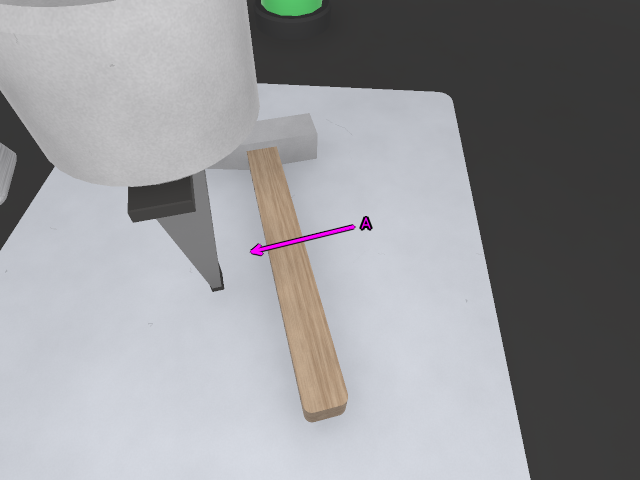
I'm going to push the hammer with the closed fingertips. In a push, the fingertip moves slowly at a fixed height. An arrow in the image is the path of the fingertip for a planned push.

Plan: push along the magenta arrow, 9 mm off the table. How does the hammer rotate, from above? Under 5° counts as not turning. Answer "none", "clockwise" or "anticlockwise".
clockwise
